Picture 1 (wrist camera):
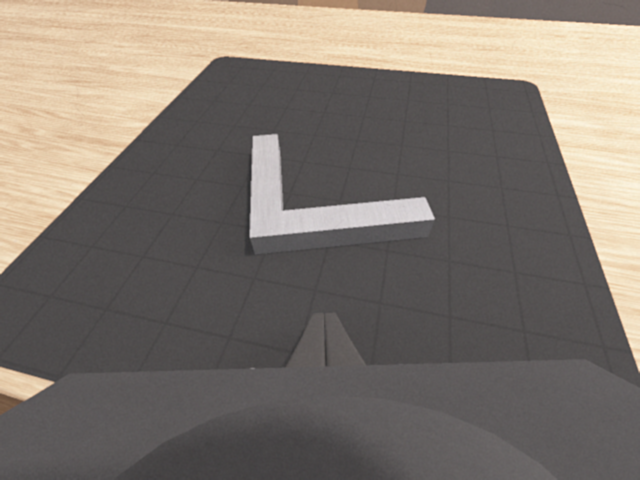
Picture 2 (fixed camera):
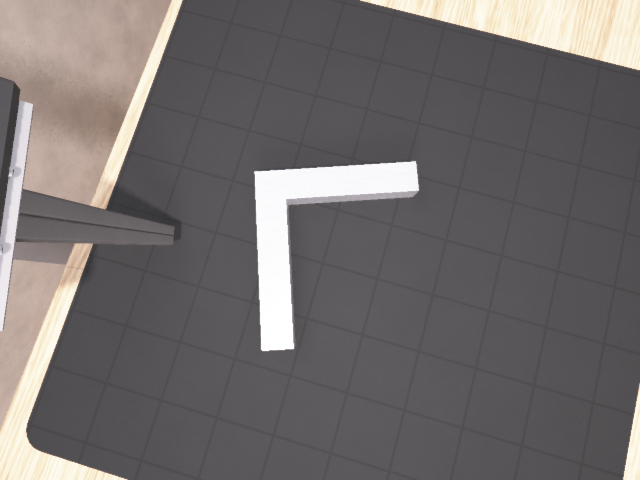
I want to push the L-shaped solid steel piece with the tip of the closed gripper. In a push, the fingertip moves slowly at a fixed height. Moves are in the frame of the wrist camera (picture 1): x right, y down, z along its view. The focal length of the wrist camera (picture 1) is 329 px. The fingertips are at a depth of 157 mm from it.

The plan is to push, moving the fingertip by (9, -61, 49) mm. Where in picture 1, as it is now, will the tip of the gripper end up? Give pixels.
(338, 204)

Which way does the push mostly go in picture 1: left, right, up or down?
up

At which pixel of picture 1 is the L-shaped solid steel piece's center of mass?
(306, 203)

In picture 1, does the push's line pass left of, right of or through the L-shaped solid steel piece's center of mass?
Right of it

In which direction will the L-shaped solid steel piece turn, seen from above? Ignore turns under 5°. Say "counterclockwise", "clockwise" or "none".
counterclockwise

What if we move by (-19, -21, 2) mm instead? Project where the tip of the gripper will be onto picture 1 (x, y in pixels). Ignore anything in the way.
(285, 277)

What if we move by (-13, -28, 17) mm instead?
(300, 260)

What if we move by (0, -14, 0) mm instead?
(324, 292)
